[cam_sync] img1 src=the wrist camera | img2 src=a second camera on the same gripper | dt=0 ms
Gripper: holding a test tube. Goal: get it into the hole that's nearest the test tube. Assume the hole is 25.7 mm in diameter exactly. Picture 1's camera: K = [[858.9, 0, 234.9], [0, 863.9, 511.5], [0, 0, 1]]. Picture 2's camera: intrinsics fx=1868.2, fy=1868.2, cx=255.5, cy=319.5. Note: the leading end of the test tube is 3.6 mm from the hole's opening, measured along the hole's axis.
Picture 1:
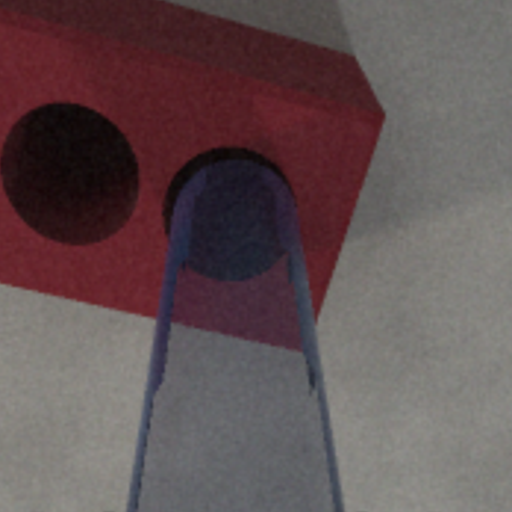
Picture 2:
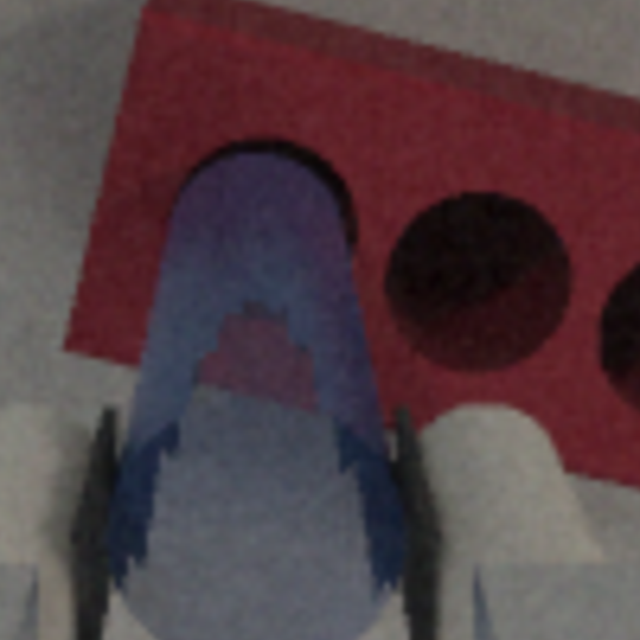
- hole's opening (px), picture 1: (230, 217)
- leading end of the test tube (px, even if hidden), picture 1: (235, 223)
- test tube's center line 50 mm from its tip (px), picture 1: (235, 351)
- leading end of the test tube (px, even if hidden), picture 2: (255, 237)
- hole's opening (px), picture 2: (263, 230)
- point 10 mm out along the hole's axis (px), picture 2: (263, 246)
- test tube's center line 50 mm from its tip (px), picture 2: (255, 338)
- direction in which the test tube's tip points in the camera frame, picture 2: [0.00, -0.26, 0.97]
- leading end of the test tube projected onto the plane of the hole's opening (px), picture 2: (256, 232)
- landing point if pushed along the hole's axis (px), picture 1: (235, 216)
